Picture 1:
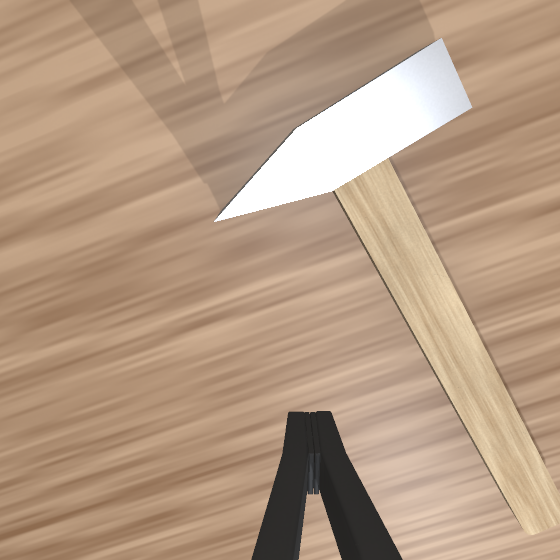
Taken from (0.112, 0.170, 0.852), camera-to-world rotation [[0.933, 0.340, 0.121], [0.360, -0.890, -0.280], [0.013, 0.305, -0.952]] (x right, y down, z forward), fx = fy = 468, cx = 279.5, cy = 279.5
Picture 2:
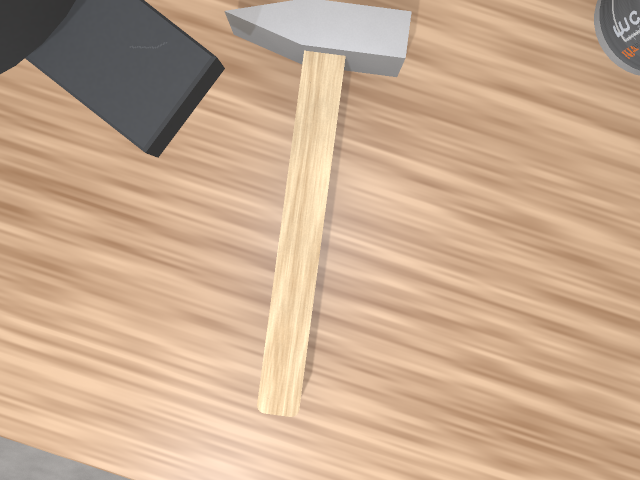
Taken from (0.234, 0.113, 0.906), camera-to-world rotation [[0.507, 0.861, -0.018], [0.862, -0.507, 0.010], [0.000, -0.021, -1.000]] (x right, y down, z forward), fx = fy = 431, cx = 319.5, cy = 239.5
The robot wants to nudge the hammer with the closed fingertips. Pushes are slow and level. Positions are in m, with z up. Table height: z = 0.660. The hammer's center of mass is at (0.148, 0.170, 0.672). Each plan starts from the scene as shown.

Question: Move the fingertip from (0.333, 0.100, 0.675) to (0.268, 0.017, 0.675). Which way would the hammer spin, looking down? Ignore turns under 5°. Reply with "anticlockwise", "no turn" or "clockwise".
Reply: clockwise

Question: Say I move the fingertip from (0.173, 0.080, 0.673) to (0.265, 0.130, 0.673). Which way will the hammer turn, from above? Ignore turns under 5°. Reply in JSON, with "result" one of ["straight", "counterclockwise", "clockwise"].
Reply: {"result": "counterclockwise"}

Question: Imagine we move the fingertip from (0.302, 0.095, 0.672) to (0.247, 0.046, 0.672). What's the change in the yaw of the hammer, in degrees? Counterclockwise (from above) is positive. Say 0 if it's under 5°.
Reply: -18

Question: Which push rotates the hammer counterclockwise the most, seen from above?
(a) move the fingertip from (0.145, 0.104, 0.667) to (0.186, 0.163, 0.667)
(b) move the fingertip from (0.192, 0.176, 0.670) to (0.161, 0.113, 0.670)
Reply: (a)

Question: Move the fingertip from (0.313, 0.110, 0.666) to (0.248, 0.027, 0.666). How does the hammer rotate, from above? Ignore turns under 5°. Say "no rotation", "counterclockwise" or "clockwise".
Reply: clockwise

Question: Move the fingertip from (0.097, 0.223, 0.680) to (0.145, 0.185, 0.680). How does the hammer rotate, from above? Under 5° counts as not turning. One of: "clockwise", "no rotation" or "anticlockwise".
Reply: clockwise

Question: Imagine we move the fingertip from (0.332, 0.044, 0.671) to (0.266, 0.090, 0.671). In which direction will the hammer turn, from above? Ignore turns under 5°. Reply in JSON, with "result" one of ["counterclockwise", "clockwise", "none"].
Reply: {"result": "none"}
